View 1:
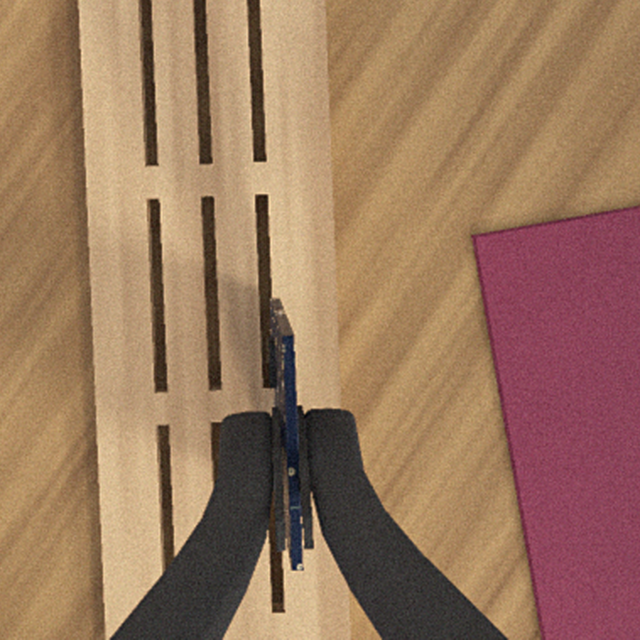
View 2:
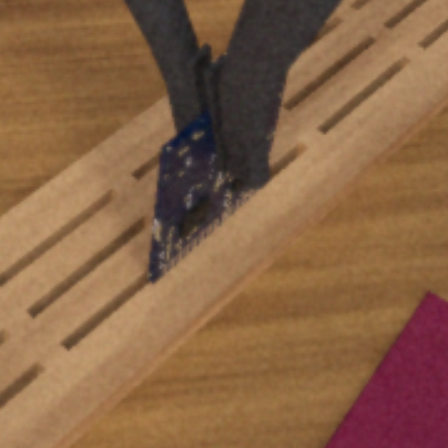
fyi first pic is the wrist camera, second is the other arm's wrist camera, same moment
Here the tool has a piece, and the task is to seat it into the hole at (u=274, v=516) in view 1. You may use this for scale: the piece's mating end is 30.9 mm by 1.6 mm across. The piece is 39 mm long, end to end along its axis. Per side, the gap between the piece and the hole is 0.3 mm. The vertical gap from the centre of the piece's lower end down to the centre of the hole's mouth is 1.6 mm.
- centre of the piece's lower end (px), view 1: (278, 393)
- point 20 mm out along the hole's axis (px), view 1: (275, 549)
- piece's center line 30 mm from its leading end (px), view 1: (288, 437)
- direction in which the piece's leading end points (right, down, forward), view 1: [-0.06, -0.07, 1.00]
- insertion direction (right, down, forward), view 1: [-0.02, -0.01, 1.00]
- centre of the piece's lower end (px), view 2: (206, 232)
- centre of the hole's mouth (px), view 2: (126, 294)
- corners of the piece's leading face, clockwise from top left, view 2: (147, 279), (256, 182), (263, 187), (153, 285)
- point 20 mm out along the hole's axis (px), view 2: (133, 226)
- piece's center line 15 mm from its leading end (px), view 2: (214, 184)
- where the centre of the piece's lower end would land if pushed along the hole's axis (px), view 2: (205, 237)
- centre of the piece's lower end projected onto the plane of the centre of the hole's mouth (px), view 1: (278, 392)
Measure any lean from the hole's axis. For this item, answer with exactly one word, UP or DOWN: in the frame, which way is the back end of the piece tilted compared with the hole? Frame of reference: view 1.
DOWN
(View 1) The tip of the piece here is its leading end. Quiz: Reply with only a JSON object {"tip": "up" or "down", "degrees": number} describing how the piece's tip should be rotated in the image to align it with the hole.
{"tip": "down", "degrees": 3}
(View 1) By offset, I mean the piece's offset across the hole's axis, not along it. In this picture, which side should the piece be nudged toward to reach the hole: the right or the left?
It should be nudged toward the left.
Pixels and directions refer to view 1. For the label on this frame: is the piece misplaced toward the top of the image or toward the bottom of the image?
Top
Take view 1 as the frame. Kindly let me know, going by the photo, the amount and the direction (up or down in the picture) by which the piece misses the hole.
Up, 20.2 mm
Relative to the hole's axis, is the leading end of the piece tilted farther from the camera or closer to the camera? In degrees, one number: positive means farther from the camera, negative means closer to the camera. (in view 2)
4
